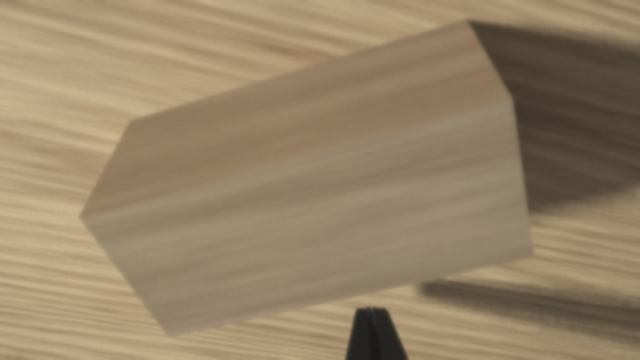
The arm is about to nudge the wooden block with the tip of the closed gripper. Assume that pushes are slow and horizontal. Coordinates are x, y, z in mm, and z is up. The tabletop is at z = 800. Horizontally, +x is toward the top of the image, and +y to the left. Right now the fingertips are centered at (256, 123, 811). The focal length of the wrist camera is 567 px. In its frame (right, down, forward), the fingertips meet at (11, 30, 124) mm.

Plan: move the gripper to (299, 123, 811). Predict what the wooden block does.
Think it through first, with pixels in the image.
The push goes from (370, 315) to (388, 151).
In the image, it goes mostly up.
The center of mass is at (313, 182). Projected to the push's height, it's at (313, 171).
The push's line passes right of the center of mass.
Pushing up, right of the center of mass, turns it counterclockwise.
Answer: It slides, and turns counterclockwise by about 30° (seen from above).
